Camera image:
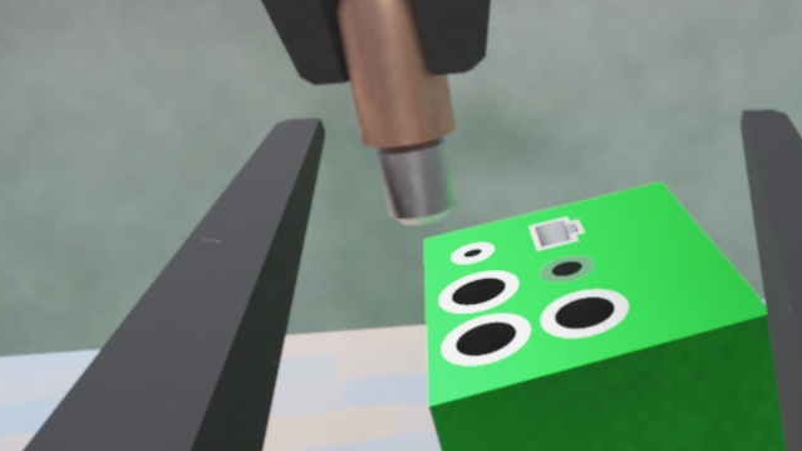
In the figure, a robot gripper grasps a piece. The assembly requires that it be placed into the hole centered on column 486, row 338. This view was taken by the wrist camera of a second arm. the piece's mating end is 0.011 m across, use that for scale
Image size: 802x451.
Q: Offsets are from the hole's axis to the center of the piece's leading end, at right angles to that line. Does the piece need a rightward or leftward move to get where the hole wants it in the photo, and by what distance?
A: Rightward, 4.9 mm

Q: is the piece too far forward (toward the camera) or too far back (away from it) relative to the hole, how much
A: too far forward, 8.7 mm

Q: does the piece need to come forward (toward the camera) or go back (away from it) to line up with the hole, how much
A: back, 8.7 mm

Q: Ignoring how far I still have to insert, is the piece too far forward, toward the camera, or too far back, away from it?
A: It's too far forward.

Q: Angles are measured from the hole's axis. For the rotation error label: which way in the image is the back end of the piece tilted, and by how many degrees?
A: Right, 4°

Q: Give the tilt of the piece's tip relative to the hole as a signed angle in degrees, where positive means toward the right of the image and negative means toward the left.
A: -4°

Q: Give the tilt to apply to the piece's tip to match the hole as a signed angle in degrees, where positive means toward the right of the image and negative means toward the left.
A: +4°

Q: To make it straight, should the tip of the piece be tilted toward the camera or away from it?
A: The tip should be tilted 3° away from the camera.
